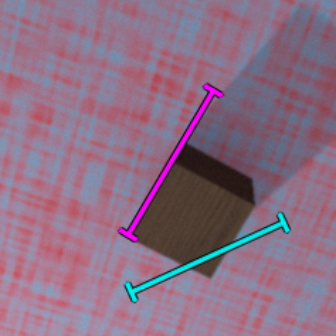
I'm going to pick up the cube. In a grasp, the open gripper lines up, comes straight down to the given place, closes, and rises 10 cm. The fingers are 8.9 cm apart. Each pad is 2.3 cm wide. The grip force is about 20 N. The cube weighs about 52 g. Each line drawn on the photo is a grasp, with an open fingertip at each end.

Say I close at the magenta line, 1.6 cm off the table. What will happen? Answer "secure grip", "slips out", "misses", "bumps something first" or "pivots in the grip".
secure grip
